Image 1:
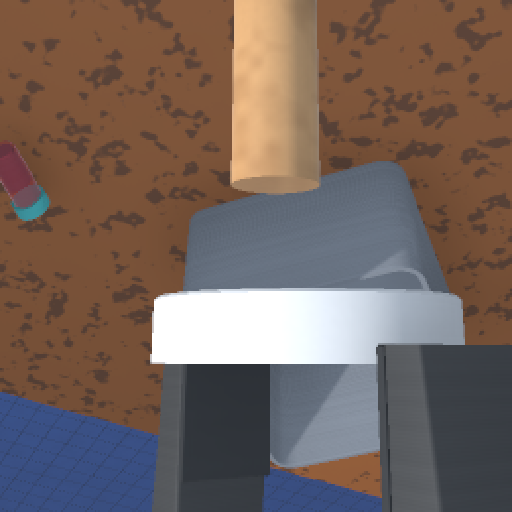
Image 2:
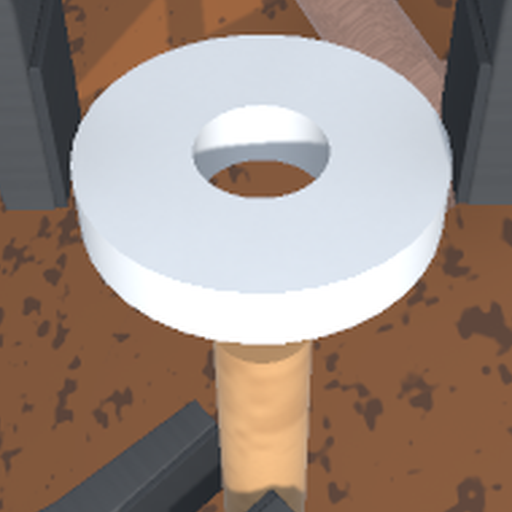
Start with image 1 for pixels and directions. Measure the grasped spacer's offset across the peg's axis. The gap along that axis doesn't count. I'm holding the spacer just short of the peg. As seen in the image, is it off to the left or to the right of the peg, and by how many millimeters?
To the right, 3.2 mm

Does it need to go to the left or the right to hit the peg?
left

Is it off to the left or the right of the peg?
right

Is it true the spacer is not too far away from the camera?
No
